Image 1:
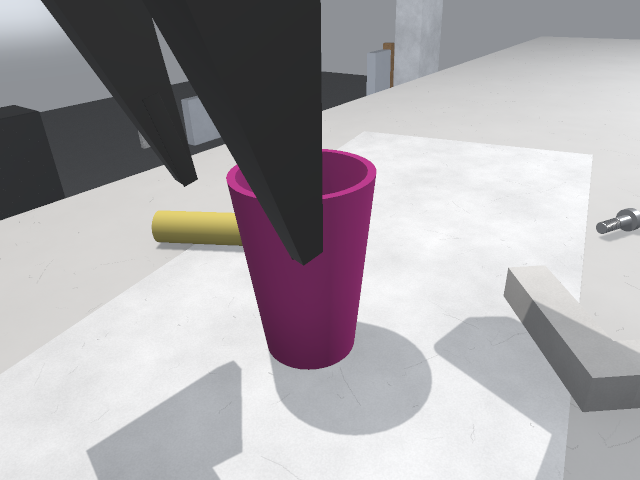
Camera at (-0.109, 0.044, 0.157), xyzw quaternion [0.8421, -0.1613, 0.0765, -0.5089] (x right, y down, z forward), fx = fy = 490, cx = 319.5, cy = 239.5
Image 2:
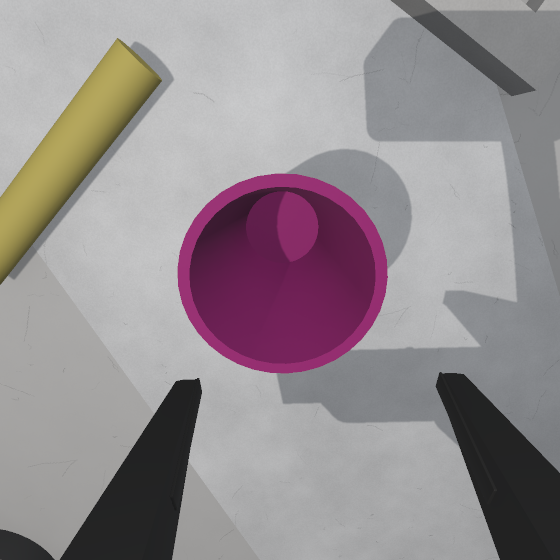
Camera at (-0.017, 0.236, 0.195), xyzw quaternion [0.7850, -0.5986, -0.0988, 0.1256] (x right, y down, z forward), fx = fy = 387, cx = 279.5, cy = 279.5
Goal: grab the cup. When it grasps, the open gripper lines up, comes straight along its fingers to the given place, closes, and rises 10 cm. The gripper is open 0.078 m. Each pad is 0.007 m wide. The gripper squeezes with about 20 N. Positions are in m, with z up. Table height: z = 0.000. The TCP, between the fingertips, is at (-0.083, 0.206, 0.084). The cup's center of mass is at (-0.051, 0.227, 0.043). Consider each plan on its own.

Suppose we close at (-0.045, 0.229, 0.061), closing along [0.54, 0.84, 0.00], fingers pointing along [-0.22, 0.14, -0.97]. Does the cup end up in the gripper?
Yes

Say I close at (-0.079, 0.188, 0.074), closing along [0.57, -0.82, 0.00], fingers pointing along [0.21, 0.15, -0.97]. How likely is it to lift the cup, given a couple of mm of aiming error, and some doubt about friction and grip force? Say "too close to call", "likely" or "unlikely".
unlikely

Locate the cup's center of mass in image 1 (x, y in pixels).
(306, 265)

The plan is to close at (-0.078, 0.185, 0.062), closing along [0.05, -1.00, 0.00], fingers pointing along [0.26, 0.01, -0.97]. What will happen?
A finger hits the cup on the way in.

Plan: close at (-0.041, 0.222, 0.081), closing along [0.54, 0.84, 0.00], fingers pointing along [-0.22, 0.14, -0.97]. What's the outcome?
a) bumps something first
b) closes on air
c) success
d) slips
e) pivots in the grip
c

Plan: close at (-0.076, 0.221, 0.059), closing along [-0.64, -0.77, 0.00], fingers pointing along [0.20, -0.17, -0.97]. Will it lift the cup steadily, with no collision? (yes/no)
no

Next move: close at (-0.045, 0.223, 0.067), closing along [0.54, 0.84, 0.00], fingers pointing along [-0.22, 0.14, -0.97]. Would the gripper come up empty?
No.

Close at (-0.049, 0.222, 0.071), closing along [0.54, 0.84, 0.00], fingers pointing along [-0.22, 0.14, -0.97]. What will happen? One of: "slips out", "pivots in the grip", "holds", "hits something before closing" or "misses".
holds

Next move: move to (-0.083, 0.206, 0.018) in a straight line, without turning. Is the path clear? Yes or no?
Yes

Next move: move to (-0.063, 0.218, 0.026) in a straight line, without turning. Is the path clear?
Yes.

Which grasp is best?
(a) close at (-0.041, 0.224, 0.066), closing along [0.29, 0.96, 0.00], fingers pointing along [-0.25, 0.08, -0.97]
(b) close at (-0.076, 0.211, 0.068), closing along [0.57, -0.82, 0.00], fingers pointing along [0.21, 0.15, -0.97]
(a)

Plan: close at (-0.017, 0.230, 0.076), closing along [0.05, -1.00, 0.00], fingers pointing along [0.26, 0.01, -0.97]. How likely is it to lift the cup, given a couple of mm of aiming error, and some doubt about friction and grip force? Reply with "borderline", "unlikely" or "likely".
unlikely

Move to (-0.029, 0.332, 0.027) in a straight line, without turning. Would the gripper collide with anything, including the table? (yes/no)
yes

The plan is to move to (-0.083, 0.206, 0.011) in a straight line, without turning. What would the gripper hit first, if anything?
Nothing

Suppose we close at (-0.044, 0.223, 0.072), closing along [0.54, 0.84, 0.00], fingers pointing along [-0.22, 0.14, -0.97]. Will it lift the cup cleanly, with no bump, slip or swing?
Yes.
